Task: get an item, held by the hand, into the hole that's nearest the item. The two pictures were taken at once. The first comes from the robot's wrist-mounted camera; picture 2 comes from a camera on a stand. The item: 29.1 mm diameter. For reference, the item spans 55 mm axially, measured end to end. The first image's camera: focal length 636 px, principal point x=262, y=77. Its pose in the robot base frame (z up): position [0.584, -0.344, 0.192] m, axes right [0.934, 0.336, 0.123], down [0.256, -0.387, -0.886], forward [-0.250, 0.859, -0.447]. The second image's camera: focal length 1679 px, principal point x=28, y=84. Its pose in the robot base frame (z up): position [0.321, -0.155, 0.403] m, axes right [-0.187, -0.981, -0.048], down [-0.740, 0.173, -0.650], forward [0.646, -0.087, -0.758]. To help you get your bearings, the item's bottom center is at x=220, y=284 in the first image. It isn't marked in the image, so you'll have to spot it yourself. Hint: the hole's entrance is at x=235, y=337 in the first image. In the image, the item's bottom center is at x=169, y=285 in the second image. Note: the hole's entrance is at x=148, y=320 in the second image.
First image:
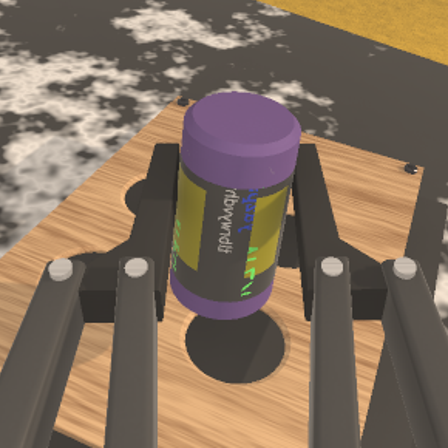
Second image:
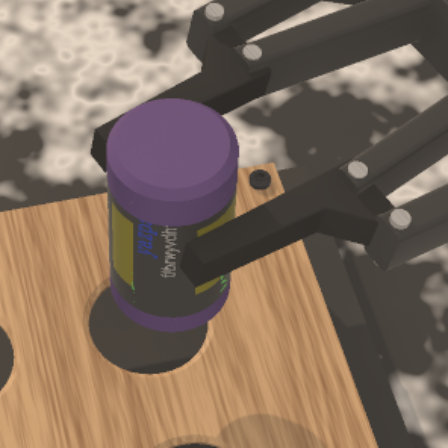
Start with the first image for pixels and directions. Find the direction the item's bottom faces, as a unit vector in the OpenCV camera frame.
[-0.13, 0.89, 0.45]

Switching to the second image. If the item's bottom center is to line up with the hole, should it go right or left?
left

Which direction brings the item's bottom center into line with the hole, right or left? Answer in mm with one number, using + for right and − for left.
-5

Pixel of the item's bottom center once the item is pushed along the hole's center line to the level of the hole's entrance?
x=168, y=336

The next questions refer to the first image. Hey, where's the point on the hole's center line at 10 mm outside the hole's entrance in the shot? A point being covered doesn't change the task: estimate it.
x=239, y=313

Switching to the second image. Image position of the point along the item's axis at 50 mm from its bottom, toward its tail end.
x=172, y=158

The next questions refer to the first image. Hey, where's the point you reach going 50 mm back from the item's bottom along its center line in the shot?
x=241, y=135

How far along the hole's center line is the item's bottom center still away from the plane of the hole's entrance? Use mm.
23 mm

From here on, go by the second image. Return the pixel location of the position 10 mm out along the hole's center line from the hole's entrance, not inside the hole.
x=148, y=299

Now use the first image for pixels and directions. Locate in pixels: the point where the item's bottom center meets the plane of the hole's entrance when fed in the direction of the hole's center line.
x=213, y=340

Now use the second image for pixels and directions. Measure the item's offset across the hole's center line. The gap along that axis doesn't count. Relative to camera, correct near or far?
Far

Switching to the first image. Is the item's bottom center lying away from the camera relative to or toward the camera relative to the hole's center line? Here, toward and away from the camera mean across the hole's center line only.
toward

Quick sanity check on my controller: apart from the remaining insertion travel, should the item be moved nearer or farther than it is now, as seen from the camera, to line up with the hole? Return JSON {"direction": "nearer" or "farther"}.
{"direction": "farther"}
